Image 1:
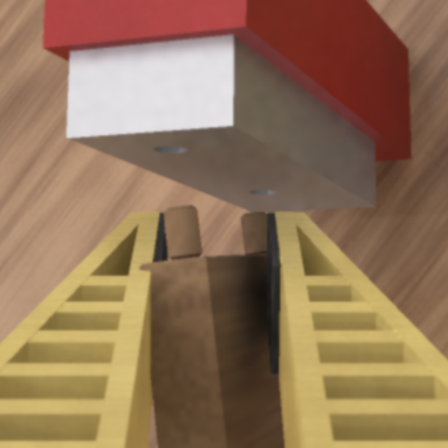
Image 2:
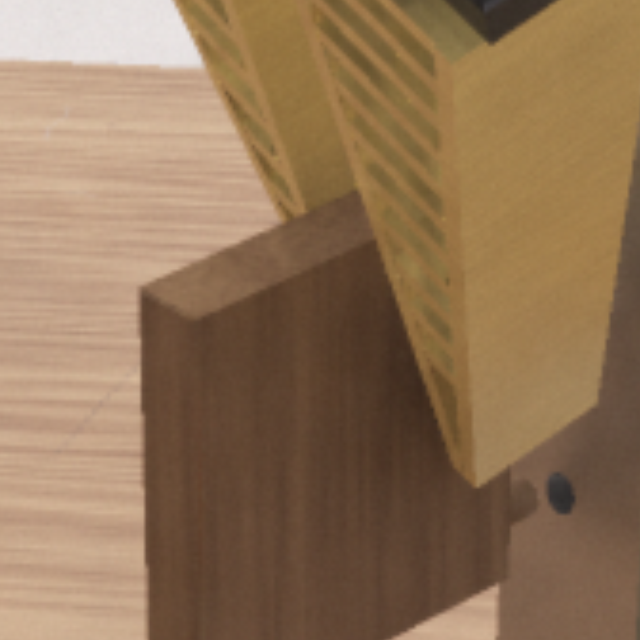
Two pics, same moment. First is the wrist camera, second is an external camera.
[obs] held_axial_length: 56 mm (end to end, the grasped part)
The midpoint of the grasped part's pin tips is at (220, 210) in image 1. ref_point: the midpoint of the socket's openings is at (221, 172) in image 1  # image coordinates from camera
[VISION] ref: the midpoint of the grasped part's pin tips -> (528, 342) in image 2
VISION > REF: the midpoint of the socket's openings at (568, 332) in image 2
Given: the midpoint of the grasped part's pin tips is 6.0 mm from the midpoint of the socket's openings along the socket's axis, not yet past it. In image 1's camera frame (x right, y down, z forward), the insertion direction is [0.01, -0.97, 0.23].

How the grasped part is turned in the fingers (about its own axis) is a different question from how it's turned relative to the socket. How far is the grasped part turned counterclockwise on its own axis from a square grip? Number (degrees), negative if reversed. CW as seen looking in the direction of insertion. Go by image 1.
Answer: 17
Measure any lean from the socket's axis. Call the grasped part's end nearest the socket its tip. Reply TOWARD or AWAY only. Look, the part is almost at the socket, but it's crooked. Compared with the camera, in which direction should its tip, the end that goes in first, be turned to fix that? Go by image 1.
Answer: AWAY
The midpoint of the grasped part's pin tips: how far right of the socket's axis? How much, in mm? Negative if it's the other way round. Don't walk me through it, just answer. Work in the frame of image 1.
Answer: -0.1
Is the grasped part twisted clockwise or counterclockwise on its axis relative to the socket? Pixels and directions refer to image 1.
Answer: clockwise
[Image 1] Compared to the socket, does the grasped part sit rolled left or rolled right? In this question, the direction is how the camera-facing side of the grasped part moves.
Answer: right
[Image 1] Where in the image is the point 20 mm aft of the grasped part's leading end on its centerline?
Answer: (235, 337)
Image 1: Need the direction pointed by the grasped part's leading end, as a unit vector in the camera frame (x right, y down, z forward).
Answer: [-0.11, -0.98, 0.15]
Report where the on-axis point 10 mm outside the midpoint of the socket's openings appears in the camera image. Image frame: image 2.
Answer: (502, 349)
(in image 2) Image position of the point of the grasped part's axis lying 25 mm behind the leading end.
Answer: (373, 417)
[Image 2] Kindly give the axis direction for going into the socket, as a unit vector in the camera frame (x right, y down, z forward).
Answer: [0.80, -0.14, 0.59]
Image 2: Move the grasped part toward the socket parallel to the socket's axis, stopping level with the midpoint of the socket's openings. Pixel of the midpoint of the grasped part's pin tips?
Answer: (567, 332)
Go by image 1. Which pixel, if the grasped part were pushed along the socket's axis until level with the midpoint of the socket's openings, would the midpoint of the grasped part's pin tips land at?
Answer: (221, 172)
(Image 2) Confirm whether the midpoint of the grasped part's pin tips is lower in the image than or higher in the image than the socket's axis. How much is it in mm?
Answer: 0.1 mm higher
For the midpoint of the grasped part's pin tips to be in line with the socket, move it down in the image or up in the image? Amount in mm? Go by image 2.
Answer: 0.1 mm down
